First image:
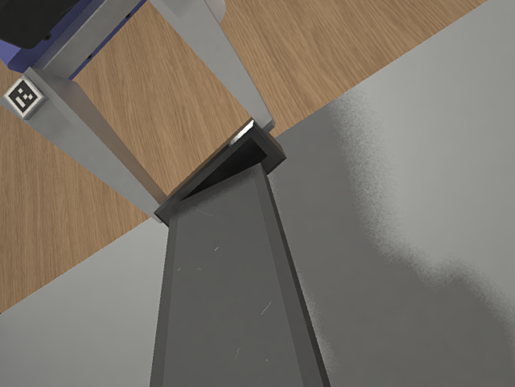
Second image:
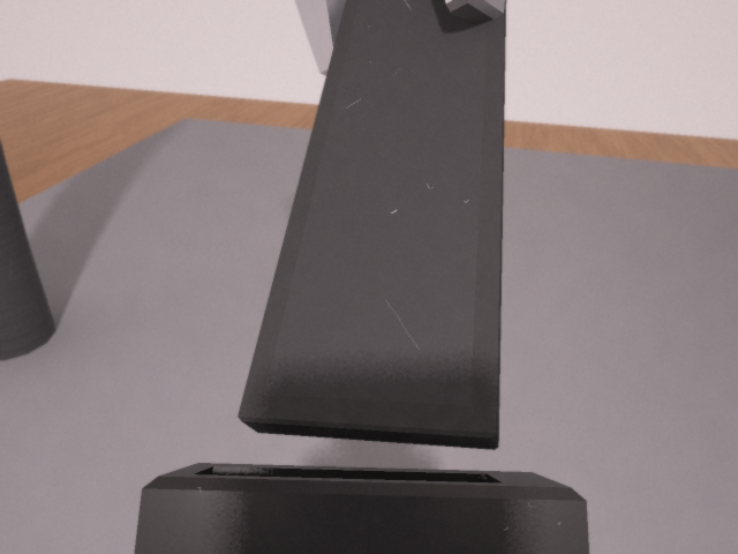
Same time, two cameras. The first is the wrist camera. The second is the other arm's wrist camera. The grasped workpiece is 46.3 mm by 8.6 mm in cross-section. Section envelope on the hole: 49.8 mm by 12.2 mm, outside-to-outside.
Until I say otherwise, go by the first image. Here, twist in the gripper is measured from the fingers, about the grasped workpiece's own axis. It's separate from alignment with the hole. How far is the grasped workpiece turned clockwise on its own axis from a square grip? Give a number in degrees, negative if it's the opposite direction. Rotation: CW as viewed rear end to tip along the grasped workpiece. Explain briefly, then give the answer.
Across its tip, its midline runs from (177, 210) to (262, 169)
Square in the fingers, that would run from (170, 193) to (266, 187)
So it's rolled about 26° counterclockwise
Answer: -26

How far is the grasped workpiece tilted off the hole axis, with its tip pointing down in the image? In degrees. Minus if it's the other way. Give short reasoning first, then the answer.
Tip at (219, 190)
50 mm back along its center line: (224, 262)
If it were straight, that would be at (206, 226)
The difference has a component of 38.4 px down in the image
At about 2.67 px/mm, that's 38.4 / 2.67 = 14.4 mm
Its rear end leans asin(14.4 / 50) = 17° that way, so its tip points up in the image
Answer: -17

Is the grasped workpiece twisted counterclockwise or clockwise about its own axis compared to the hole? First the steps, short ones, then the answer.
Across its tip, its midline runs from (177, 210) to (262, 169)
Matched to the hole, that would run from (186, 219) to (255, 160)
So it's rolled about 16° clockwise
Answer: clockwise

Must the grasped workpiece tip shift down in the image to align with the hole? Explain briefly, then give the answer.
Tip at (219, 190), hole at (221, 181)
Gap along the axis ≈ 6.4 mm
Pushed straight in, it lands at (220, 187)
Its miss has a component of 6.3 px down in the image
Scale that way ≈ 2.02 px/mm
Offset = 6.3 / 2.02 = 3.1 mm
Answer: no
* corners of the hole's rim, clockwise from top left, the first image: (175, 205), (250, 136), (268, 155), (193, 223)
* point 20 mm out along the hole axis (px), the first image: (217, 191)
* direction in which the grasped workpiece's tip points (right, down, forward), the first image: [-0.13, -0.52, 0.84]
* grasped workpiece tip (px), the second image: (364, 435)
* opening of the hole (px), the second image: (349, 474)
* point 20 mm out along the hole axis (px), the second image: (353, 356)
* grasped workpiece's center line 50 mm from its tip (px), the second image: (395, 211)
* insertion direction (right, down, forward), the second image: [-0.03, 0.97, -0.23]
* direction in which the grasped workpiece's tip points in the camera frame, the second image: [-0.13, 0.86, -0.50]
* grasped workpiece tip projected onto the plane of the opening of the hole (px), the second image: (363, 473)

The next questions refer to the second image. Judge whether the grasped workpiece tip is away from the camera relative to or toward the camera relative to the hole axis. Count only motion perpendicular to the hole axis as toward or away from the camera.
away

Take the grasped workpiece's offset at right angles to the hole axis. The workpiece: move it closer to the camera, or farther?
Closer
